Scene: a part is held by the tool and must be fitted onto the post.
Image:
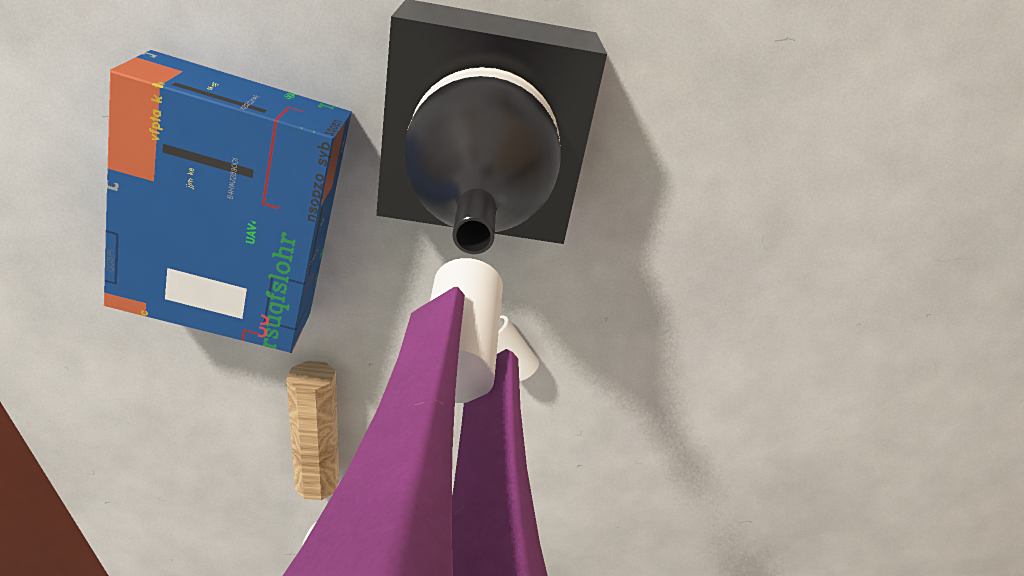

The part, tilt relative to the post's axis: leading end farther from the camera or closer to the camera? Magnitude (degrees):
Closer, 10°

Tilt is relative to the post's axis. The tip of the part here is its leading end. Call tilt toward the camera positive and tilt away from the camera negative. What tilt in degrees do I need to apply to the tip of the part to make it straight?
-10°

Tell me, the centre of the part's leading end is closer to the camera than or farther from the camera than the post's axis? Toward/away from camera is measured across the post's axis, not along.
Closer

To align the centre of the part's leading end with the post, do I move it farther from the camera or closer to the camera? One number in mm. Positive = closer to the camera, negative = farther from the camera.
-1

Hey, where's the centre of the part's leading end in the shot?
(468, 284)

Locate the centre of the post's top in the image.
(473, 236)

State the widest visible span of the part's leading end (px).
68 px

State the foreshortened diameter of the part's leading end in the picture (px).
52 px

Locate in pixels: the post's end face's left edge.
(452, 233)

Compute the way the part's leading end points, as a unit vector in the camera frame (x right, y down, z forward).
[0.05, -0.65, 0.76]

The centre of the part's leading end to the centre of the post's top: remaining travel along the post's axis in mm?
25 mm

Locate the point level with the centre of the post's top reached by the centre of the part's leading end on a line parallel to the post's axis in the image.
(474, 233)

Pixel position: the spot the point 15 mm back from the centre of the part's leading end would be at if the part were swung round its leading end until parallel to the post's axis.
(464, 322)

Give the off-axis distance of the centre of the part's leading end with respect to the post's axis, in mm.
1 mm

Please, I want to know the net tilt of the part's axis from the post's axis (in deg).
10°
